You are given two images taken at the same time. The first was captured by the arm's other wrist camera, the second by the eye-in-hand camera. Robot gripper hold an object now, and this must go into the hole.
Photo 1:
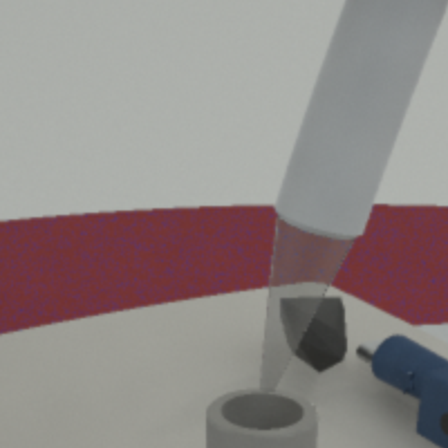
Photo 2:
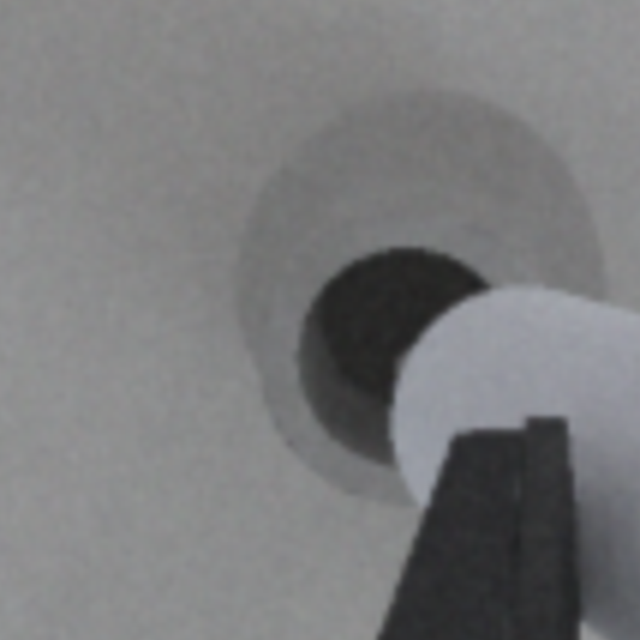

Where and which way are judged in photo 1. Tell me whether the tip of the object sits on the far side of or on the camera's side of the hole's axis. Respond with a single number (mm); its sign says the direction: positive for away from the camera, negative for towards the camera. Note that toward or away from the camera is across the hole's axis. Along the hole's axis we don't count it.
0
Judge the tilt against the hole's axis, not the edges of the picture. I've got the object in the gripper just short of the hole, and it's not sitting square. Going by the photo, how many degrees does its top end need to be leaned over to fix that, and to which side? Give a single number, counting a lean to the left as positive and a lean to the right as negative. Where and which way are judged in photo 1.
12.2°
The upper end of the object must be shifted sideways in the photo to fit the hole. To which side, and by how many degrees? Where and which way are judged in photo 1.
Left, 12.2°
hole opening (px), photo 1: (262, 410)
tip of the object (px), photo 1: (266, 388)
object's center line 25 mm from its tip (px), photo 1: (312, 238)
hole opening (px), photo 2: (408, 358)
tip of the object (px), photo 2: (416, 369)
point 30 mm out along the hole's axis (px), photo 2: (395, 427)
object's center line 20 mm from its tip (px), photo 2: (489, 403)
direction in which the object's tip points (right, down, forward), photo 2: [-0.29, -0.10, 0.95]
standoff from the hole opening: 4 mm
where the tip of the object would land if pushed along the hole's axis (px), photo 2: (417, 361)
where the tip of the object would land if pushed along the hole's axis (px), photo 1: (265, 411)
